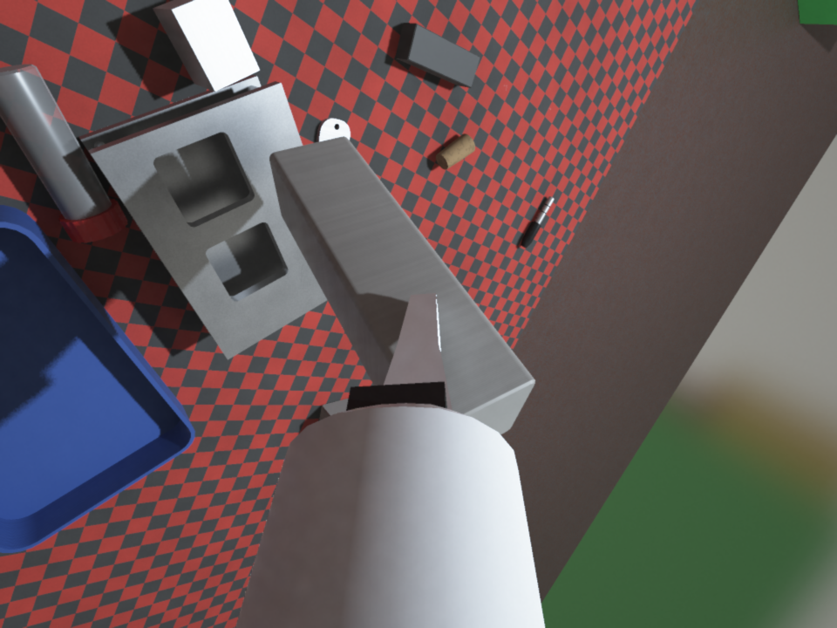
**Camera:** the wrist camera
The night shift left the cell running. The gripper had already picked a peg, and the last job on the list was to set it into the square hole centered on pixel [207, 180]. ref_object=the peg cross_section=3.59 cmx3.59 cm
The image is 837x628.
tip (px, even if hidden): (313, 178)
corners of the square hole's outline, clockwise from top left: (150, 159), (225, 129), (256, 198), (190, 229)
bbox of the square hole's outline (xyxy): [150, 129, 256, 229]
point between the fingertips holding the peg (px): (431, 360)
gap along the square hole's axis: 46.1 mm
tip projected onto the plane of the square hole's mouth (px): (272, 156)
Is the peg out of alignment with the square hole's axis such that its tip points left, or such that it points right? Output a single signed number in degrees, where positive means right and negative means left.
+7.3
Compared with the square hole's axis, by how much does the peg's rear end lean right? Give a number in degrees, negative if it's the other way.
-7.3
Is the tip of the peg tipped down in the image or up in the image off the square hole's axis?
up
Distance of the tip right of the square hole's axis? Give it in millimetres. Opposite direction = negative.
+34.5
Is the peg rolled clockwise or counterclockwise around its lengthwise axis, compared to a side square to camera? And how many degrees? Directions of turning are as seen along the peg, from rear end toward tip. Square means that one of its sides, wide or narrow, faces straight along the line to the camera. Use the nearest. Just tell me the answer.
21.1 deg clockwise
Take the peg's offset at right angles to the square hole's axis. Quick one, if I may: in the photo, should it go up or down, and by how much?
Down, 6.1 mm
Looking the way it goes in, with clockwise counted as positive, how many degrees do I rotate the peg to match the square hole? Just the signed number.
-5.5
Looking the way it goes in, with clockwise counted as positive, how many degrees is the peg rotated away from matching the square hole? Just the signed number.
+5.5
